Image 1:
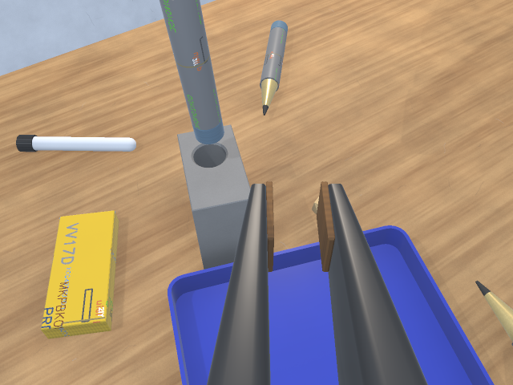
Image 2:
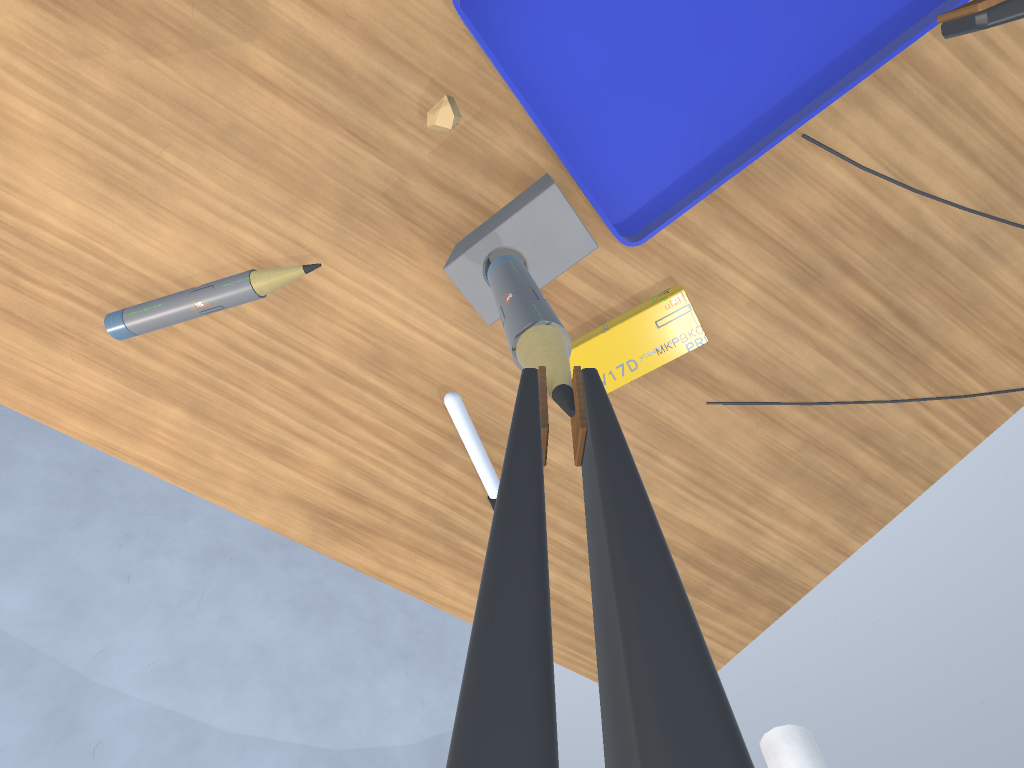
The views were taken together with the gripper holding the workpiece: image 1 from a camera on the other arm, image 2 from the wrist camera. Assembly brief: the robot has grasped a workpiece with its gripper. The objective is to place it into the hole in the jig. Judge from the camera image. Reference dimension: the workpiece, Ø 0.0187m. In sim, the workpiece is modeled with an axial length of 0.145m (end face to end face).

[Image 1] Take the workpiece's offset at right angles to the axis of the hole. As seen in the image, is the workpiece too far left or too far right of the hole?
Too far right
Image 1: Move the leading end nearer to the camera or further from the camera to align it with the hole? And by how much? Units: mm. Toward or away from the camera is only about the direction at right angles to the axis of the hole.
further, 1.9 mm
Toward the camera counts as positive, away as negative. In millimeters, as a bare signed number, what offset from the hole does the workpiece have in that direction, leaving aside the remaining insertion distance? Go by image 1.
1.9
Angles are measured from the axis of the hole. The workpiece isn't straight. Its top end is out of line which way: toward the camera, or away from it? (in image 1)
toward
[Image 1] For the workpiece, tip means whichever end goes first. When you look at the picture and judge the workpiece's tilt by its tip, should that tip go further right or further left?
The tip should go further left.
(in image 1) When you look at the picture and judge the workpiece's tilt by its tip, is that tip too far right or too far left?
The tip is too far right.
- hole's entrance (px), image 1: (209, 154)
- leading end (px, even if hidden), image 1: (209, 134)
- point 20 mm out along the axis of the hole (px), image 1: (206, 132)
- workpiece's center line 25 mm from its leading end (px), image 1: (203, 106)
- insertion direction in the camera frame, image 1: [0.03, 0.65, 0.76]
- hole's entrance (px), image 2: (506, 270)
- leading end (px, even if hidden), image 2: (506, 274)
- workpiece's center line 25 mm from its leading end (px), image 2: (512, 287)
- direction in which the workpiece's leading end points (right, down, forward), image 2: [-0.12, -0.40, 0.91]
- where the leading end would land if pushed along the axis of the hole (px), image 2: (507, 265)
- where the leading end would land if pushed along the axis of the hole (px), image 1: (212, 156)
